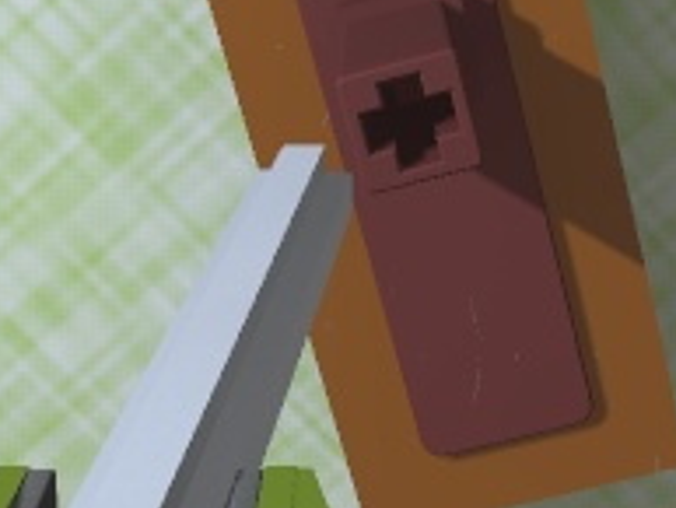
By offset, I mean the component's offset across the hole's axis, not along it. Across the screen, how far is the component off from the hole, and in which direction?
11.2 mm to the left
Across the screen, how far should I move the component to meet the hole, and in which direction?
11.2 mm to the right
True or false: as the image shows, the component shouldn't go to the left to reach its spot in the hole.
True
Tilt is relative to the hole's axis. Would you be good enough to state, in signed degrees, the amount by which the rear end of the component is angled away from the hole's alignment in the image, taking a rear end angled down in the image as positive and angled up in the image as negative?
+2°
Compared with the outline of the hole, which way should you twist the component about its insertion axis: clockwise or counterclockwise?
Twist it counterclockwise.
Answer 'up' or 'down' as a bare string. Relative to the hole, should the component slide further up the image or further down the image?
up
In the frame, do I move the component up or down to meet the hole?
up
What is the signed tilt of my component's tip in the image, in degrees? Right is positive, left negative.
6°
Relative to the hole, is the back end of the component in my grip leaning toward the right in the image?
No
